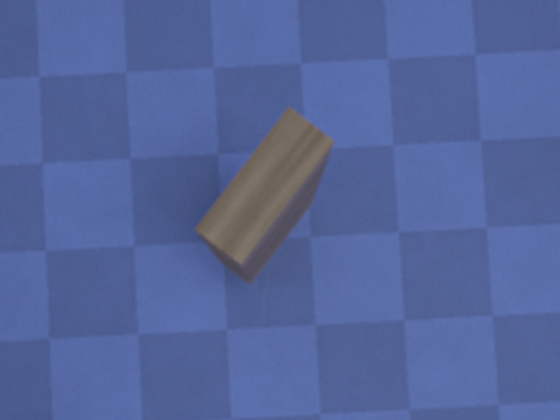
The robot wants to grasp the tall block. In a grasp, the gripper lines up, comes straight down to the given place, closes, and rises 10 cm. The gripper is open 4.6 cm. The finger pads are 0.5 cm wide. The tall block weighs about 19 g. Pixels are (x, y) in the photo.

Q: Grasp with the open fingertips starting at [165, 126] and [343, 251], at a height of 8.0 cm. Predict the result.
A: The fingers miss it, and close on air.
